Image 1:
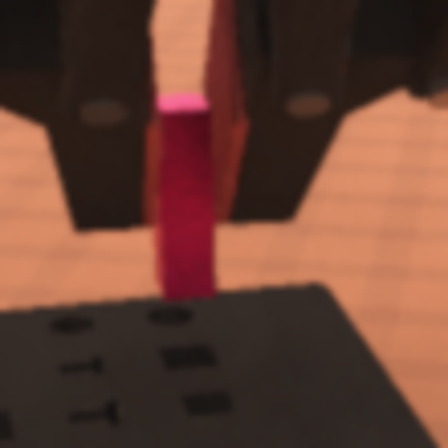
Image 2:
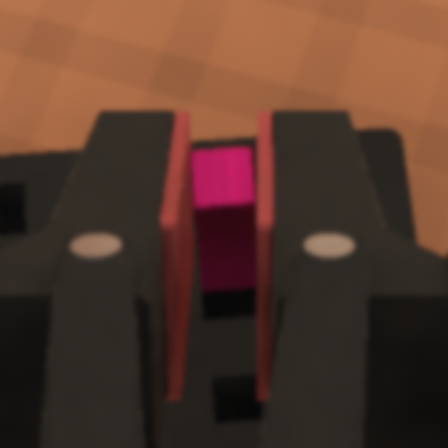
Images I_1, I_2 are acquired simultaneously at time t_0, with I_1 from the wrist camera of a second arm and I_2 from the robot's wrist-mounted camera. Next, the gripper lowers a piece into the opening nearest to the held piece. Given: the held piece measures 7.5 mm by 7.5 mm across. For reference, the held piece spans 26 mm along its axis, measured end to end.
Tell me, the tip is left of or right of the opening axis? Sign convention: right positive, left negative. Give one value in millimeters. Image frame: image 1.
0.0

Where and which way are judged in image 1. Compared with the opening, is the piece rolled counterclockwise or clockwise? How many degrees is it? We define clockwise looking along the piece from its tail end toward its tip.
0°

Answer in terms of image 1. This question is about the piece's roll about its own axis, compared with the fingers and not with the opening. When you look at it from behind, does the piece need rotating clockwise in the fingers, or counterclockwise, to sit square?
clockwise

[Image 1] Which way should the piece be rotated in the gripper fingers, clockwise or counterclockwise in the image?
Clockwise

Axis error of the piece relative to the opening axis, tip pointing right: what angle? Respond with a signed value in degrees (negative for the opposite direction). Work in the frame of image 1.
0

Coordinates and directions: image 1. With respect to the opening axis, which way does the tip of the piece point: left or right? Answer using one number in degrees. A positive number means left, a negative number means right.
0

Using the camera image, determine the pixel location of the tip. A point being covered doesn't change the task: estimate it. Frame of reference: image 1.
(186, 290)

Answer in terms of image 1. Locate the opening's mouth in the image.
(188, 356)

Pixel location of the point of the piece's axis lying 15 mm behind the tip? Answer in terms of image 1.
(181, 185)

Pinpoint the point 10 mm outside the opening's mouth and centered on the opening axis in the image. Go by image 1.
(186, 291)

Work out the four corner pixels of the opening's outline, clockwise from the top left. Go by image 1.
(157, 348), (210, 343), (220, 365), (166, 370)

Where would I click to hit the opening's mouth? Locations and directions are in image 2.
(229, 292)

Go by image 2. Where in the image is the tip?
(228, 263)

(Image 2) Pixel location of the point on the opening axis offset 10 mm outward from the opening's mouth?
(227, 264)

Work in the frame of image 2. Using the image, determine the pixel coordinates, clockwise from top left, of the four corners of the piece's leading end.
(197, 239), (254, 235), (258, 287), (201, 291)

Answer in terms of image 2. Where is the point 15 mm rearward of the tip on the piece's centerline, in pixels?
(225, 216)

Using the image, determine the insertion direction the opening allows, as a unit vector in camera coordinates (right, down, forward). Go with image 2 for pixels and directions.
[0.00, 0.44, 0.90]

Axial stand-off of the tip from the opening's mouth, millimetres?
10.2 mm

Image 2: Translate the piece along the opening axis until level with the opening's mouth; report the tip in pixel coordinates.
(229, 291)

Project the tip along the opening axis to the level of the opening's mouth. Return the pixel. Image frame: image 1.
(188, 356)

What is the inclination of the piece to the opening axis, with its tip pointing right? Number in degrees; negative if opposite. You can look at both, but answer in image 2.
0
